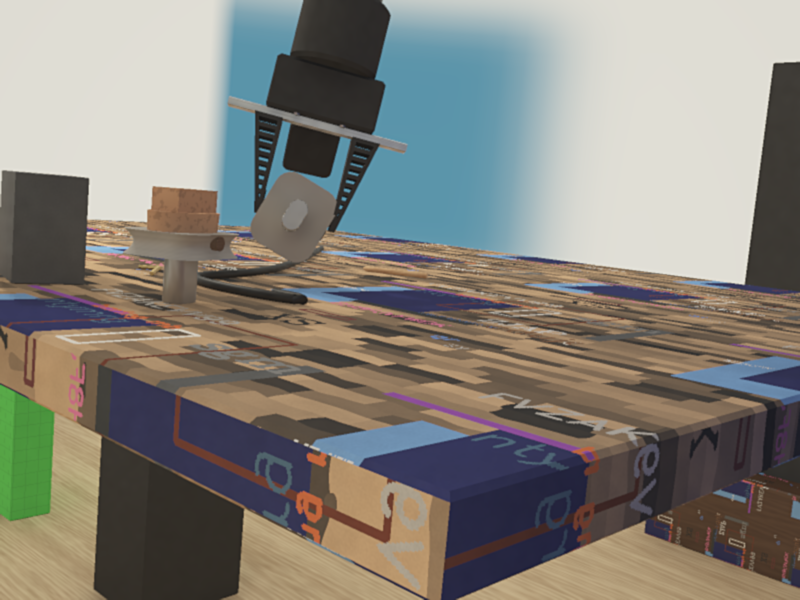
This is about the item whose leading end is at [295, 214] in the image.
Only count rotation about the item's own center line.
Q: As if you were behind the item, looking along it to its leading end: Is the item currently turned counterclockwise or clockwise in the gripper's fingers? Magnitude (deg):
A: 17° counterclockwise

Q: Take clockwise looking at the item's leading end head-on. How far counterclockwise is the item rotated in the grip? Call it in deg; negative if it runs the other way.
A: -17

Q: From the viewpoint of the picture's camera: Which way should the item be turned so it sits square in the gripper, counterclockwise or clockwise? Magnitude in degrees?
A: 17° counterclockwise
